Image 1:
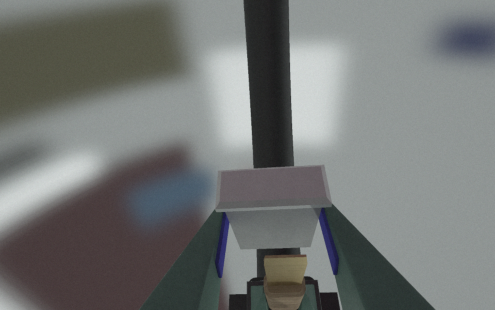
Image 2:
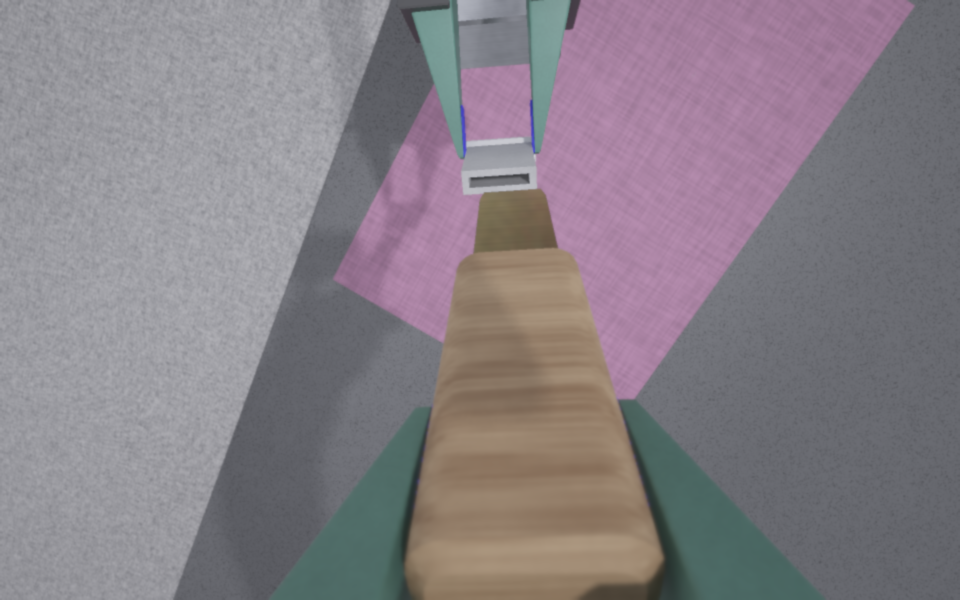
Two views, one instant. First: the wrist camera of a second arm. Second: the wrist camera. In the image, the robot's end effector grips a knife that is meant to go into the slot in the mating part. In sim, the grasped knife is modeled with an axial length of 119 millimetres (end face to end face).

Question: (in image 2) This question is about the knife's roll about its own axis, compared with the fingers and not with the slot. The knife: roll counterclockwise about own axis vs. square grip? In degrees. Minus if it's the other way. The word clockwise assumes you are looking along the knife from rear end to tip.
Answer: 0

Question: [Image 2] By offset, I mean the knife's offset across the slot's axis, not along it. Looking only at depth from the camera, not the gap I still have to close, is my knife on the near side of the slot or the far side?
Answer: It's on the near side.

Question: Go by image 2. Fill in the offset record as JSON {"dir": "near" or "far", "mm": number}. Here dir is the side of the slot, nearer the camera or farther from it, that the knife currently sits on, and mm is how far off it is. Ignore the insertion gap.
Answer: {"dir": "near", "mm": 1.9}
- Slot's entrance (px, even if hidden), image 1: (274, 237)
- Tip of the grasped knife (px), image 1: (285, 256)
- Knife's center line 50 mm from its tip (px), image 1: (284, 281)
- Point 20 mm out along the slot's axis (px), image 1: (275, 253)
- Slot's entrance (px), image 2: (499, 180)
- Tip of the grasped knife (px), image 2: (512, 192)
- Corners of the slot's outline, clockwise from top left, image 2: (468, 177), (529, 173), (530, 184), (469, 188)
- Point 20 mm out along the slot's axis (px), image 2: (498, 200)
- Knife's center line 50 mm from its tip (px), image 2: (516, 267)
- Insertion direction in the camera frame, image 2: [0.04, -0.49, 0.87]
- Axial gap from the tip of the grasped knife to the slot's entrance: 18.1 mm
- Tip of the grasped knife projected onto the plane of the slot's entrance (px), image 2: (511, 174)
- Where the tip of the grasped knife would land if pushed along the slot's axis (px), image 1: (286, 241)
